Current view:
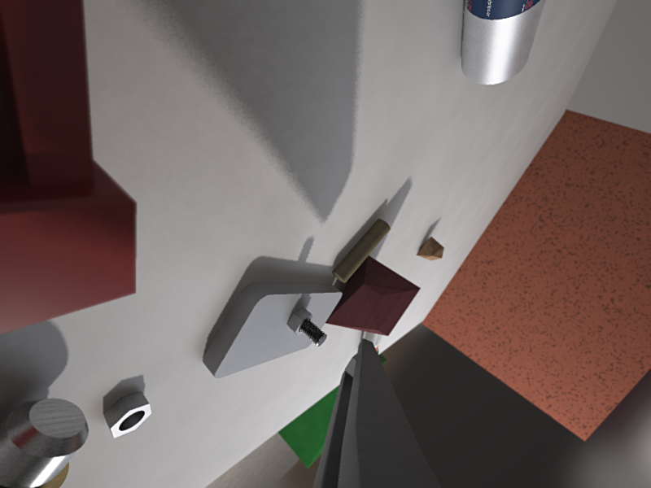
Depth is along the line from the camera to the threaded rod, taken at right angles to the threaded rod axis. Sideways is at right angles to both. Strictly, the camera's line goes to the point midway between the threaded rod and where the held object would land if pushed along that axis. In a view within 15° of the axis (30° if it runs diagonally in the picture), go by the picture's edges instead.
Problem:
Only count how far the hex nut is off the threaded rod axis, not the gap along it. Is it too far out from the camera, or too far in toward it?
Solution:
Too far out from the camera, 3.5 mm.
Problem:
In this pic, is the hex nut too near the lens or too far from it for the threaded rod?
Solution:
Too far
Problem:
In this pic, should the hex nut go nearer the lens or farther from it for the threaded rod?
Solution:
Nearer
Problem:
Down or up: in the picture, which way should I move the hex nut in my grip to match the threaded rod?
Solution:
down
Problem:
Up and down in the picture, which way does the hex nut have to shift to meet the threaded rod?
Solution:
Down
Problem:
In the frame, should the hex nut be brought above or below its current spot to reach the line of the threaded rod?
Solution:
Below
